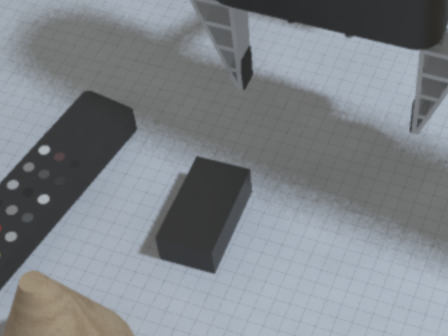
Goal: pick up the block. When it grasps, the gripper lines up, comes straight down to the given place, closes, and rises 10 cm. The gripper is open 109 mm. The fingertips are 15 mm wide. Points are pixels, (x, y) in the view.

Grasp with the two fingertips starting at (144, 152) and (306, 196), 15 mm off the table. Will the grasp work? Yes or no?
Yes
